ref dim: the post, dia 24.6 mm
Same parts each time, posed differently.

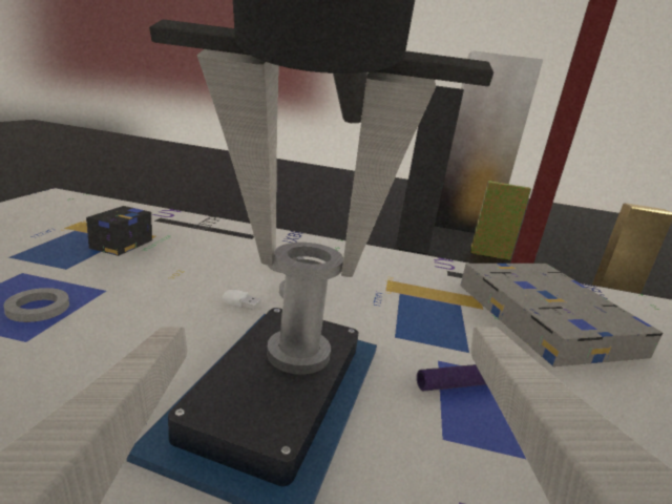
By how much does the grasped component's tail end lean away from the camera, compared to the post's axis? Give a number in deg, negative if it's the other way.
0

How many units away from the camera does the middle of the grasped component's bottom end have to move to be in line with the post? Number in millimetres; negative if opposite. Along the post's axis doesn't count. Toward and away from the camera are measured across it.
0.0

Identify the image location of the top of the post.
(308, 266)

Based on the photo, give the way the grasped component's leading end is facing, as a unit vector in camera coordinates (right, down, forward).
[-0.12, 0.92, 0.37]

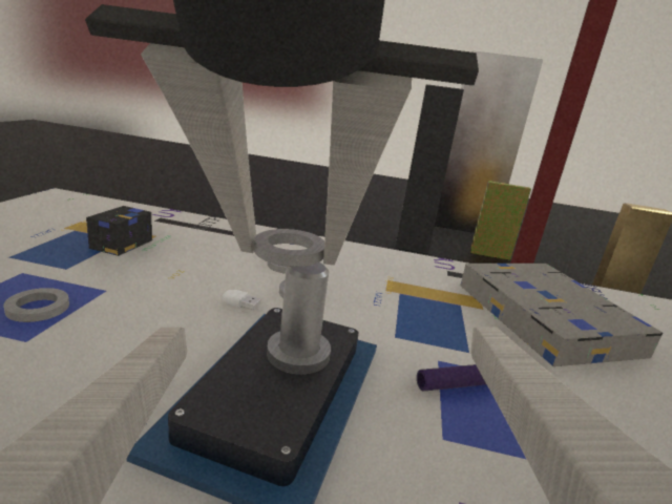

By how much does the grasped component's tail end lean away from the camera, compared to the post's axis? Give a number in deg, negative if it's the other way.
0

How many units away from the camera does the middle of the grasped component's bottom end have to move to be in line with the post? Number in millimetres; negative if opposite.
3.3

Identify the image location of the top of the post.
(308, 266)

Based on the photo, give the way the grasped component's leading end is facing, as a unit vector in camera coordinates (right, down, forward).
[-0.12, 0.92, 0.37]

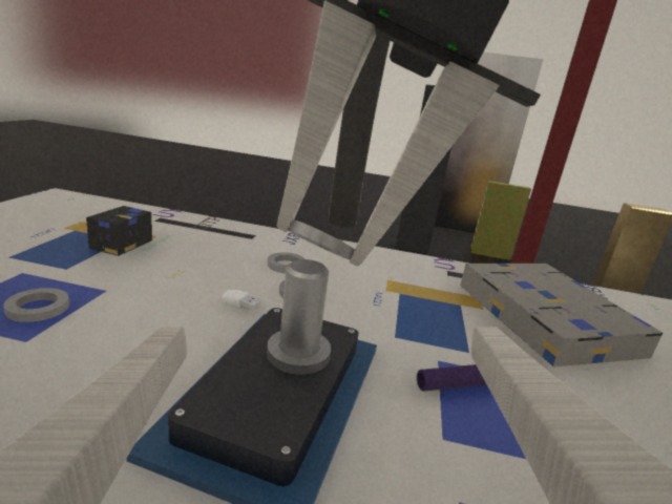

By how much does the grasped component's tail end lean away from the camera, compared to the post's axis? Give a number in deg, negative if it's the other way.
23

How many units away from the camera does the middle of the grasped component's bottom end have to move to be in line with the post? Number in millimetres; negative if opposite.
-5.0

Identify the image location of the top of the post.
(308, 266)

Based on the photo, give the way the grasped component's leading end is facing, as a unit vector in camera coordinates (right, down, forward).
[-0.43, 0.90, -0.05]

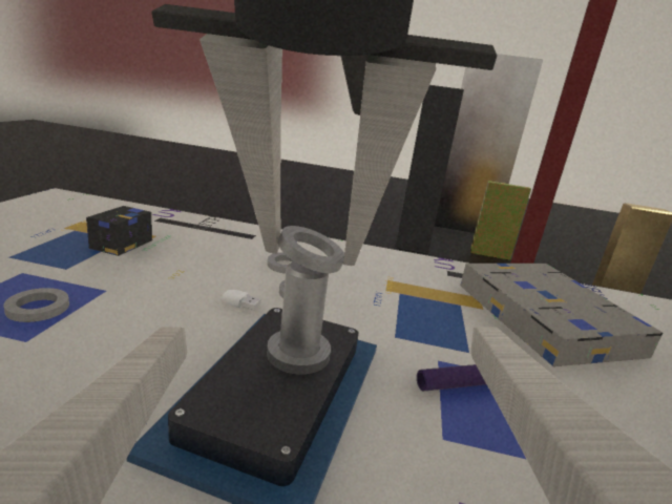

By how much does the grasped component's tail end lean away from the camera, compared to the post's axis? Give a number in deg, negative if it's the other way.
-2

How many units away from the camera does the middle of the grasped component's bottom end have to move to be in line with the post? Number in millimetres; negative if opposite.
-2.5

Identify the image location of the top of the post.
(308, 266)

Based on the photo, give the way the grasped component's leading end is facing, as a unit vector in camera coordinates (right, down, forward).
[-0.42, 0.83, 0.37]

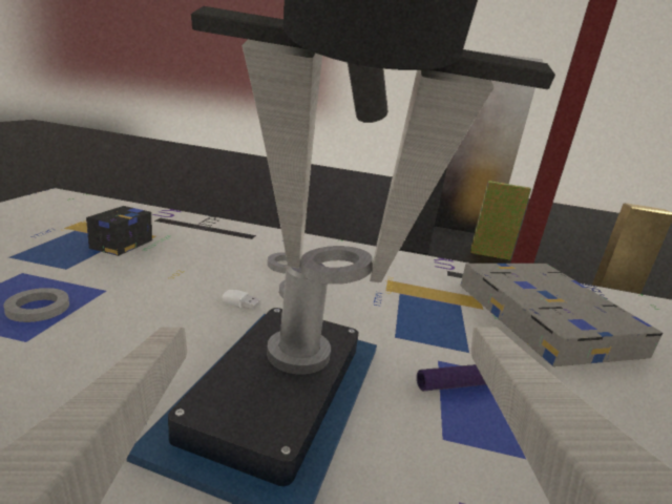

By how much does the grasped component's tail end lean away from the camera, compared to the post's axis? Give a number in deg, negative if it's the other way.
1

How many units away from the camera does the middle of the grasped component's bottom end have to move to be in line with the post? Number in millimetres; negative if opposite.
8.7

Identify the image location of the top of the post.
(308, 266)

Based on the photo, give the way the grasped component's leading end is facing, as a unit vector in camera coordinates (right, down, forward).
[0.03, 0.93, 0.36]

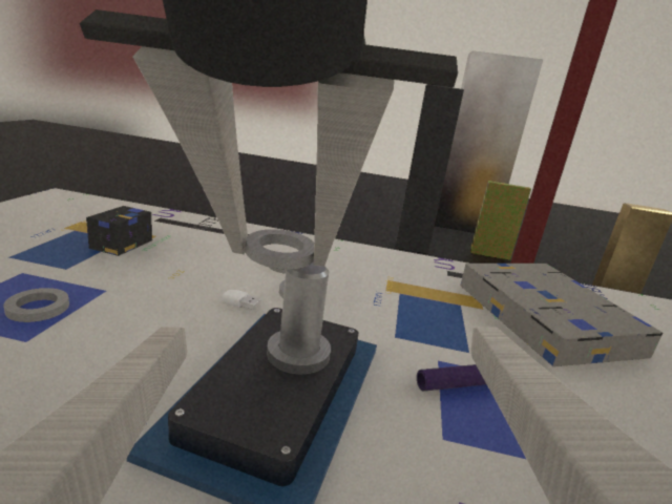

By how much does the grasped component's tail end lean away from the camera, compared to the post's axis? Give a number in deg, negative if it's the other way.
-2

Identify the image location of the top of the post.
(308, 266)

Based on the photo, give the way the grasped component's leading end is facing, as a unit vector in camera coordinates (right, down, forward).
[-0.17, 0.90, 0.40]

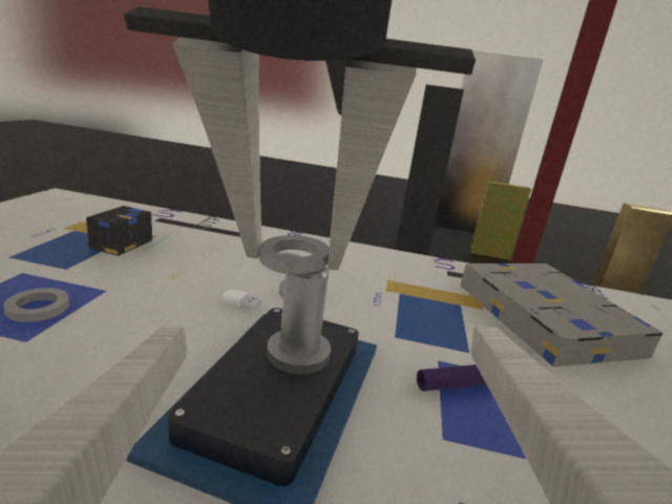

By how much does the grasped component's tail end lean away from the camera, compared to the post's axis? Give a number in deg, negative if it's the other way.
-1

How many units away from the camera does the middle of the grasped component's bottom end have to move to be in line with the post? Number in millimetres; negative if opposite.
0.7

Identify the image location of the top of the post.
(308, 266)

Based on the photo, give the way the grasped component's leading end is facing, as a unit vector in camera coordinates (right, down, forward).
[-0.07, 0.92, 0.39]

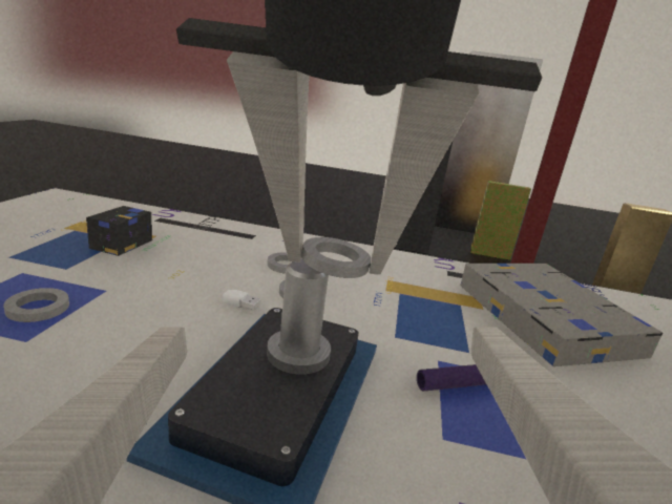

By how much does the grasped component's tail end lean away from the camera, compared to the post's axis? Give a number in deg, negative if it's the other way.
-1

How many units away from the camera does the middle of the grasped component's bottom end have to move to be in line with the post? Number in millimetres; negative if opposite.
0.8

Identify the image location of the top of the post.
(308, 266)

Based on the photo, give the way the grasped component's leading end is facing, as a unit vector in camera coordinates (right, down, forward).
[-0.22, 0.90, 0.37]
